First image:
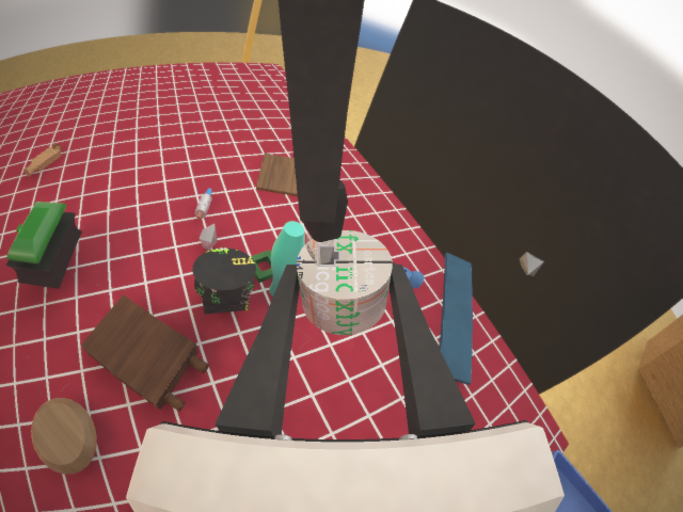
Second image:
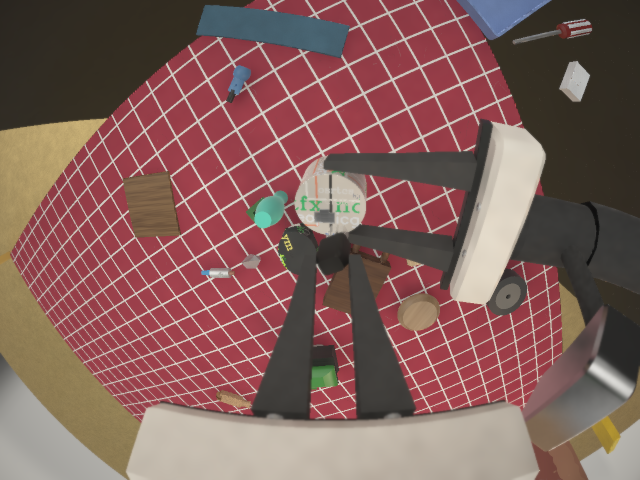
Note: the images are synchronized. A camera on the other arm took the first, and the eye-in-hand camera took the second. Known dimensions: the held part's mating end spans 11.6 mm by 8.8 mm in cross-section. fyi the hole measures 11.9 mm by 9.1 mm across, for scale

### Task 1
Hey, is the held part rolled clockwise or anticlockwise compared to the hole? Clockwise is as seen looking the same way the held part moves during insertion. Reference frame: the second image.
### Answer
anticlockwise

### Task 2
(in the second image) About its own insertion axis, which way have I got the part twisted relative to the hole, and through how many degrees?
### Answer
Counterclockwise, through 27 degrees.

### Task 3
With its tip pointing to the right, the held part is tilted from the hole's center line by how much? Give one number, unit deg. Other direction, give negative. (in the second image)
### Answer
+2

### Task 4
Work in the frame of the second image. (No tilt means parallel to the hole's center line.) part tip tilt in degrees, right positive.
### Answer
2

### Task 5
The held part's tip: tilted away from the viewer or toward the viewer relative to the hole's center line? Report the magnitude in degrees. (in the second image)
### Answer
away, 9°

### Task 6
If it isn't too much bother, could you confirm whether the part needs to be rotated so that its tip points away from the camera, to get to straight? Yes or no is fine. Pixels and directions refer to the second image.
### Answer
No

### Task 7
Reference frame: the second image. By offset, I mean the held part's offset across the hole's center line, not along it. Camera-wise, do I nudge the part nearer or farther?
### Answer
nearer

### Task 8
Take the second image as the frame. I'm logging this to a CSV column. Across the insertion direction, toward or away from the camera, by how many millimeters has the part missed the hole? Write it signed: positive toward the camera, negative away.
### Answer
-1.9
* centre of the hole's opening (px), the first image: [326, 255]
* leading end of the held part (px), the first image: [317, 254]
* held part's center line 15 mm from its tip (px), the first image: [321, 228]
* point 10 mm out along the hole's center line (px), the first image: [326, 240]
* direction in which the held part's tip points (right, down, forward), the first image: [-0.15, 0.73, 0.67]
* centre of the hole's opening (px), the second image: [324, 217]
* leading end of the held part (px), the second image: [338, 231]
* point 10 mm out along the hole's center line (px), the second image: [322, 226]
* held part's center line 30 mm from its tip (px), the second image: [332, 258]
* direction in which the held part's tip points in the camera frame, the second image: [0.15, -0.47, 0.87]
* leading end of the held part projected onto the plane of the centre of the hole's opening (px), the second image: [339, 222]
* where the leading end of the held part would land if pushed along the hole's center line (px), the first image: [318, 270]

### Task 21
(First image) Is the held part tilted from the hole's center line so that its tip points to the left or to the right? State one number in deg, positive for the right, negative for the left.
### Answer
-9

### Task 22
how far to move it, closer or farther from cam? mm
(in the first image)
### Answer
farther, 9.2 mm
